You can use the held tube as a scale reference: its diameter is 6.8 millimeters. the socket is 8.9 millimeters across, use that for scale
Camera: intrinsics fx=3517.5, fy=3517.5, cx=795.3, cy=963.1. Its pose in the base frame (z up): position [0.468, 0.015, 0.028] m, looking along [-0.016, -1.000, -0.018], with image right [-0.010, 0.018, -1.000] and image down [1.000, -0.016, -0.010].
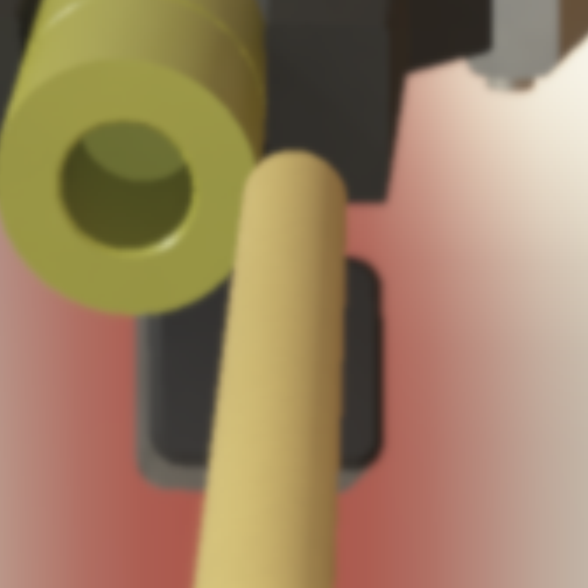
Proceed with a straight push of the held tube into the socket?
Not yet. Shift the held tube 11.2 mm left and 3.1 mm farther from the camera. Then slide it straight in.

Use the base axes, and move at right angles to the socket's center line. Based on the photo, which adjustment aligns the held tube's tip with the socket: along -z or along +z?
+z

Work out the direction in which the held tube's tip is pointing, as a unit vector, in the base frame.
[-0.48, -0.87, 0.09]

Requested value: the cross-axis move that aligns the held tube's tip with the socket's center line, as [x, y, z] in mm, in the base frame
[1.5, 0.4, 11.5]

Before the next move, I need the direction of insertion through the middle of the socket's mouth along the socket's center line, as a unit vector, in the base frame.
[-0.50, -0.86, 0.10]
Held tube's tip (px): [295, 202]
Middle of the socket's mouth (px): [126, 189]
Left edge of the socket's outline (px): [60, 178]
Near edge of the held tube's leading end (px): [301, 152]
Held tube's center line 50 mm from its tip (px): [275, 461]
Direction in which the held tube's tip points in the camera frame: [-0.10, -0.47, 0.88]
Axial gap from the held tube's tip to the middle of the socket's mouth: 7.2 mm
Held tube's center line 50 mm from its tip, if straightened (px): [281, 480]
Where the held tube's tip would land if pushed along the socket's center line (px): [296, 170]
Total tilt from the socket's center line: 1°
